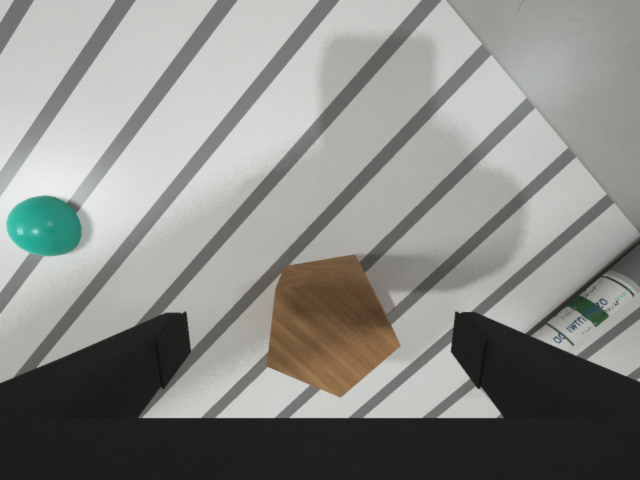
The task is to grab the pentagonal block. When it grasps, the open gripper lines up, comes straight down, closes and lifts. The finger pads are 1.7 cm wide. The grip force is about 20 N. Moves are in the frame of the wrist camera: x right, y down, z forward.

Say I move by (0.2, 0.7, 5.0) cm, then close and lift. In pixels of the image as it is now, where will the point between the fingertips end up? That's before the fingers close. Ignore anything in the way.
(323, 314)

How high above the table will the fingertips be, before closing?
1.8 cm

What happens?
It's held firmly, and lifts cleanly.
